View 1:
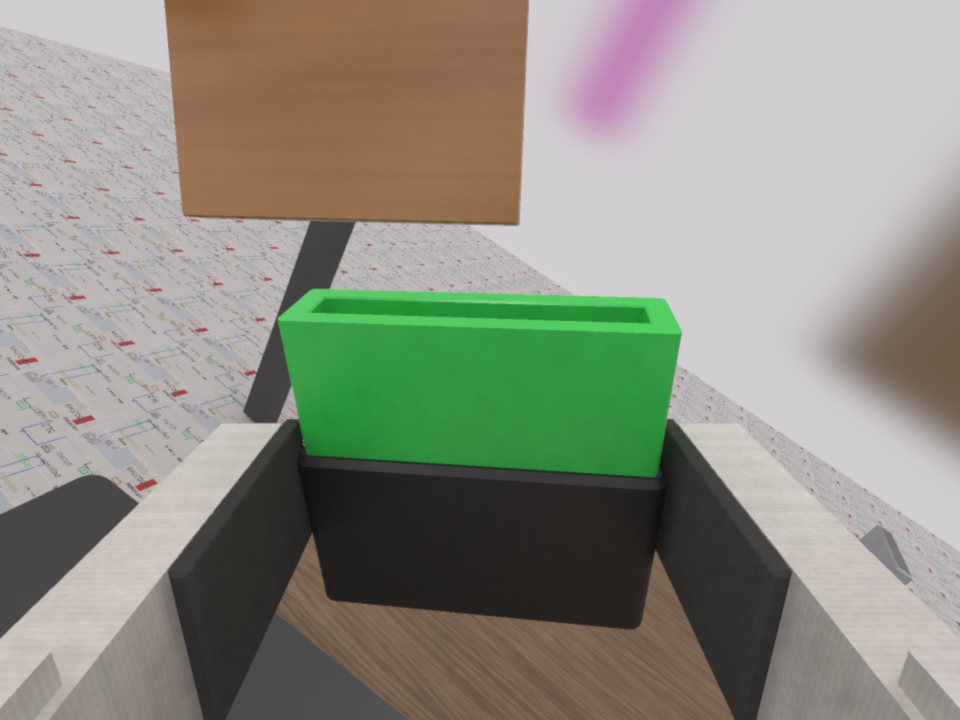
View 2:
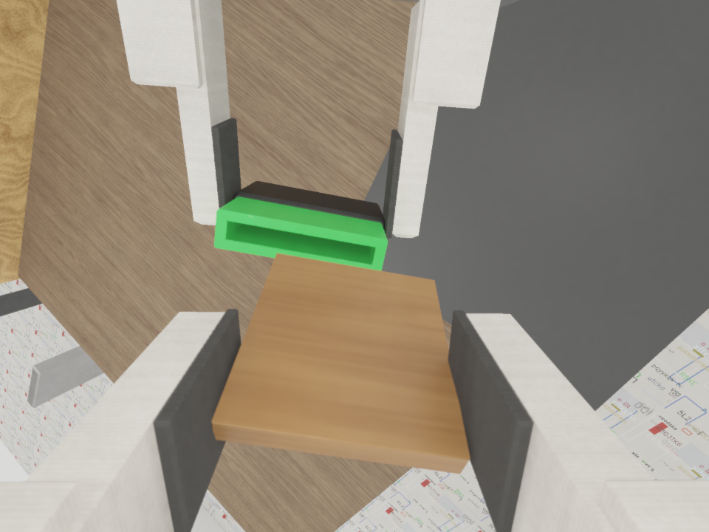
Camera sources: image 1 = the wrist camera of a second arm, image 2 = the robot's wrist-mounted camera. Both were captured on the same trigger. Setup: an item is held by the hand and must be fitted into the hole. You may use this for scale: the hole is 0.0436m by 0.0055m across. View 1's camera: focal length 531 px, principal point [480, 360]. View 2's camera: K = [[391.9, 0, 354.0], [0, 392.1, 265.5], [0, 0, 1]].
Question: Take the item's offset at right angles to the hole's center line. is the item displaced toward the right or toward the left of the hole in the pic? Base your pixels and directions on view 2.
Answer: toward the right
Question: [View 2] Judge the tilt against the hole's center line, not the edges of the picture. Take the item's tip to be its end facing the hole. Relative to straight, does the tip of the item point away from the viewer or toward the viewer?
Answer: toward
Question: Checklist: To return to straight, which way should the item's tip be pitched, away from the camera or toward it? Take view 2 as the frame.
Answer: The tip should be pitched 16° away from the camera.
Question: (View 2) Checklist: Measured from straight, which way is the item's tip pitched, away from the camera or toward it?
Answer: The tip is pitched 16° toward the camera.
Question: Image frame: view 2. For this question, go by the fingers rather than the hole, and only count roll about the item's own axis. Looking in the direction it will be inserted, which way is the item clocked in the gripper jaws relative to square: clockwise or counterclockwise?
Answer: Clockwise
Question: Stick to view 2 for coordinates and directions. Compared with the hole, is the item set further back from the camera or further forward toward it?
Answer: Further back
